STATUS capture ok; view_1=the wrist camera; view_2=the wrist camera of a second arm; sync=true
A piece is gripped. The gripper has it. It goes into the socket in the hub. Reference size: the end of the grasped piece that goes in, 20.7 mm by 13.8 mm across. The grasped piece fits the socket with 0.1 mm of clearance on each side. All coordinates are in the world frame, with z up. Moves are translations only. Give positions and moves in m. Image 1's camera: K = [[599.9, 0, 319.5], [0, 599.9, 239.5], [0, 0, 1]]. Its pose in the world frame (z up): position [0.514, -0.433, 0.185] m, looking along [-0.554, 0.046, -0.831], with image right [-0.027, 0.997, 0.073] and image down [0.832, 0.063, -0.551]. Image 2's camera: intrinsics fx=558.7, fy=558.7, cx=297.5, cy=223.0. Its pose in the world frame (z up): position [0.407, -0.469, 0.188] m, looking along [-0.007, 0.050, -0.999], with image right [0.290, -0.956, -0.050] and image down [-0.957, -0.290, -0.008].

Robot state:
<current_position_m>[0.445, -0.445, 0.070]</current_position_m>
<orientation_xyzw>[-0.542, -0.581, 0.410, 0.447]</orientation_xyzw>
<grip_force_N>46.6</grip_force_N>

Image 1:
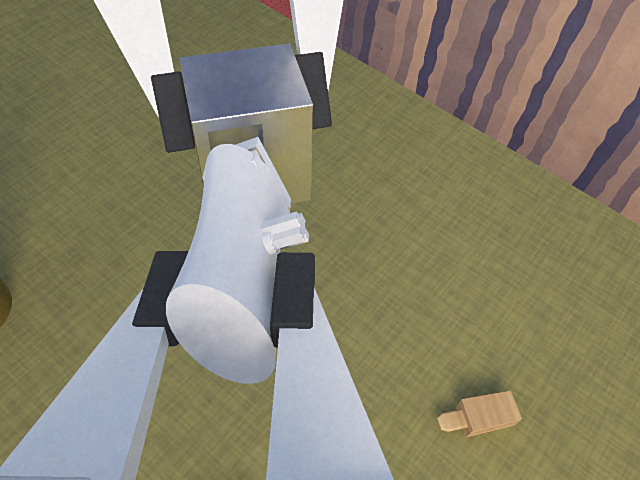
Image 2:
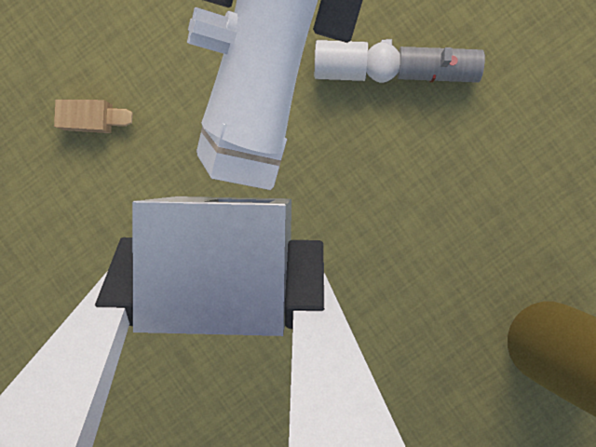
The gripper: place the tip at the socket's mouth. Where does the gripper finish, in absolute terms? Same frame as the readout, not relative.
[0.439, -0.449, 0.070]
